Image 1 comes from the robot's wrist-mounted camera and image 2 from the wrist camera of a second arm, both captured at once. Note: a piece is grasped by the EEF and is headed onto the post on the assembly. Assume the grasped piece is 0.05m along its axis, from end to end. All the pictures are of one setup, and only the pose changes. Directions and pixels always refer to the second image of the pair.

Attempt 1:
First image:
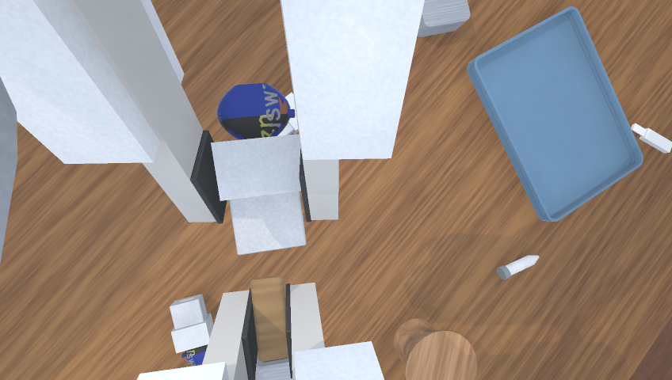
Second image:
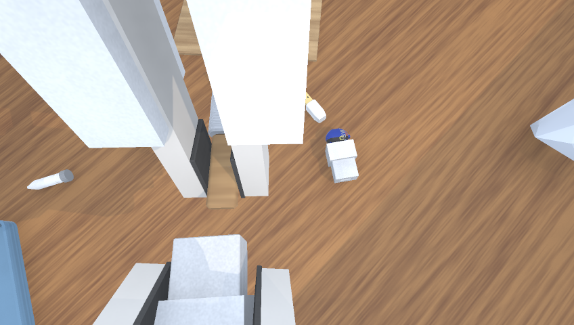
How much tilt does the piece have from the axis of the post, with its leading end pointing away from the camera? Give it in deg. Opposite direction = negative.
1

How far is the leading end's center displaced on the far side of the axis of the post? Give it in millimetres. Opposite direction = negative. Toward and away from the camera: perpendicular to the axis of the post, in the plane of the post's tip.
3.1

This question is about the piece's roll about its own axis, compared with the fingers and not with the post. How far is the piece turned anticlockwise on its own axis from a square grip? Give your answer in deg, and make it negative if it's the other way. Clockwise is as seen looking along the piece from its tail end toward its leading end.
9

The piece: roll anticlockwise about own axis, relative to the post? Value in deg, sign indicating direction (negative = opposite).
1
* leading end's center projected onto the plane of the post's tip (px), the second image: (214, 210)
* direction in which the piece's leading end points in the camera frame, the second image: [-0.06, -0.91, 0.41]

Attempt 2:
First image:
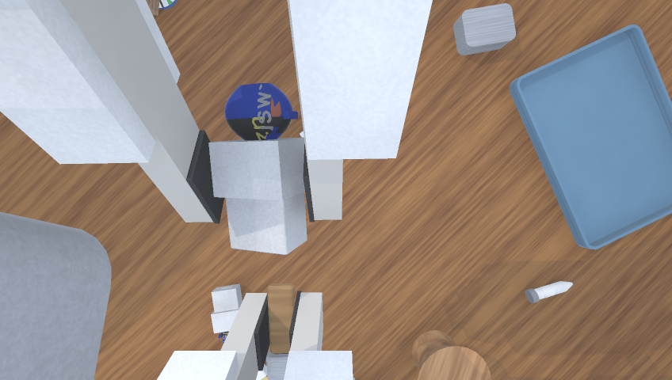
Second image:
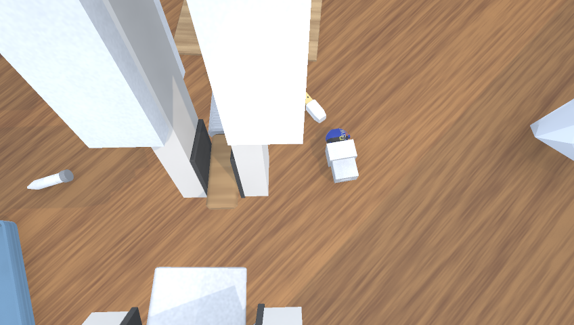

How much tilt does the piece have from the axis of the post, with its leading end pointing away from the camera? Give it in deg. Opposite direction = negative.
3

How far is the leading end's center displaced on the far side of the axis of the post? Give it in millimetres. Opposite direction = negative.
-16.1

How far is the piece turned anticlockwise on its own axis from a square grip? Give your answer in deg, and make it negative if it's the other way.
-23

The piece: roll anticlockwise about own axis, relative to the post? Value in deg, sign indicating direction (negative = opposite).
-23
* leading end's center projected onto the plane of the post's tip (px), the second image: (207, 192)
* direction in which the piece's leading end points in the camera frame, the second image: [-0.05, -0.89, 0.45]

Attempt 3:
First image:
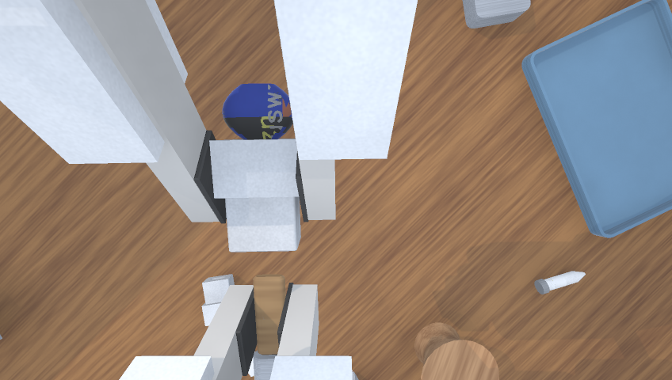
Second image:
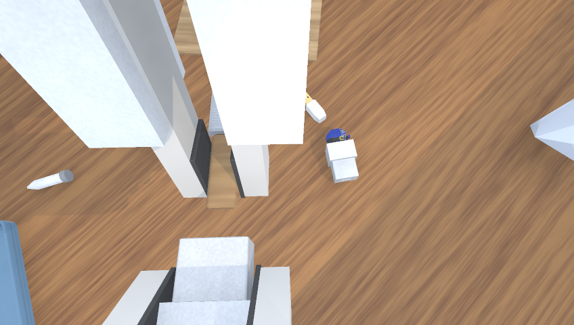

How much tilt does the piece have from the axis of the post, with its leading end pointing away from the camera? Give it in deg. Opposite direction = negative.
0

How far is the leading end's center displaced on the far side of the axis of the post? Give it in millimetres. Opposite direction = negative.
0.0

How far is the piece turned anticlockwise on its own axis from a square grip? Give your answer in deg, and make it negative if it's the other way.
0

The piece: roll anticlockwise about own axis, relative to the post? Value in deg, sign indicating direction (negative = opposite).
0
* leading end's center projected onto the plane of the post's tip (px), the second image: (221, 208)
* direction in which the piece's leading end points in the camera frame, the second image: [-0.03, -0.91, 0.40]

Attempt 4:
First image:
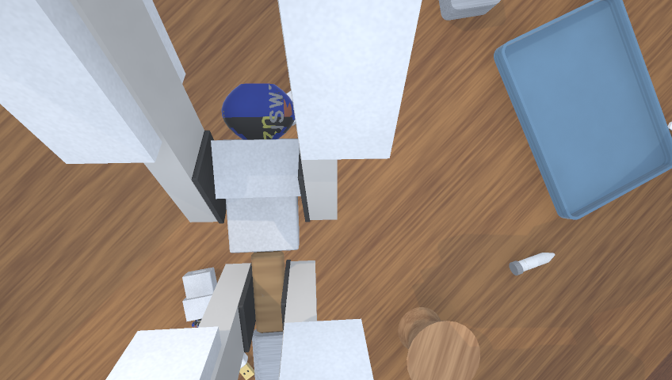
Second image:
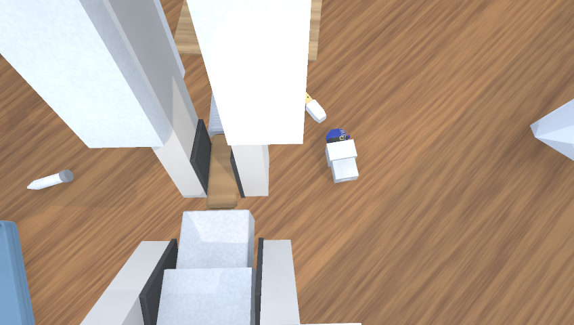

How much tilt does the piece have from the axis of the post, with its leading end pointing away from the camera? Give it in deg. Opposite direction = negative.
0

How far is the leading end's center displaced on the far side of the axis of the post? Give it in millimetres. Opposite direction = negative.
-0.1

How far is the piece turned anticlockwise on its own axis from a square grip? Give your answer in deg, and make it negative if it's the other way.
5

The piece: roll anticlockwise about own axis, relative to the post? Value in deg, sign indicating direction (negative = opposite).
0
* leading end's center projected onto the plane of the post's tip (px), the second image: (221, 208)
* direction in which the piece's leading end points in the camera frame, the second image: [-0.02, -0.92, 0.40]

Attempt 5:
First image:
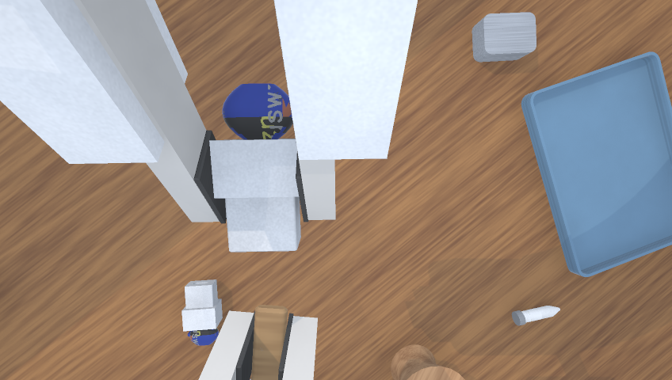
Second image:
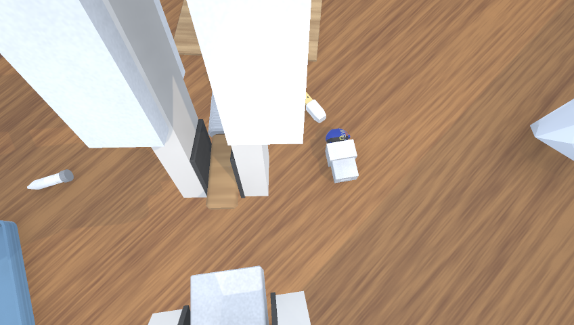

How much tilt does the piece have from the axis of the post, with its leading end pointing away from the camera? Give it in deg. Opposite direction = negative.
1

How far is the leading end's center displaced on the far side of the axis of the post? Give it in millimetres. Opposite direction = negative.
2.4

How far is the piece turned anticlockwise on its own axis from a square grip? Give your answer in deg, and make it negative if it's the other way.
0

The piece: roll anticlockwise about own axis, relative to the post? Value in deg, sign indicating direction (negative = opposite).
-2
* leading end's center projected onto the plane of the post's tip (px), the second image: (232, 210)
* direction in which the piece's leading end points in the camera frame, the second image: [-0.14, -0.90, 0.40]

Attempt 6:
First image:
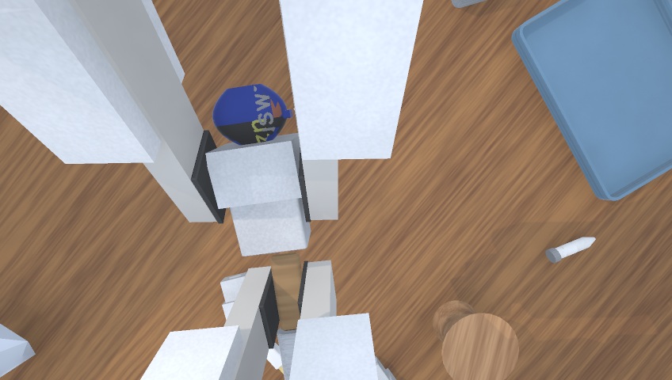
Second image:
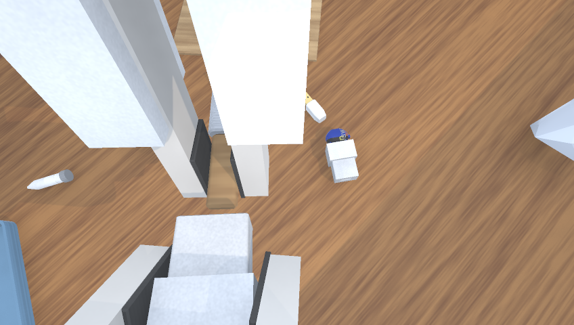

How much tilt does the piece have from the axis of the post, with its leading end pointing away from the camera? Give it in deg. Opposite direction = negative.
7

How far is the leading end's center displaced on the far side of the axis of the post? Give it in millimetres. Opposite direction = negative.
-5.5

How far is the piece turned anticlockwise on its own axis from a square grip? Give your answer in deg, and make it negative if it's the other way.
-2

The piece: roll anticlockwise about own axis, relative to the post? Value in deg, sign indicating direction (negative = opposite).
-3
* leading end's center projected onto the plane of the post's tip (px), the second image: (218, 203)
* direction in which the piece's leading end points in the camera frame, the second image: [-0.05, -0.86, 0.50]
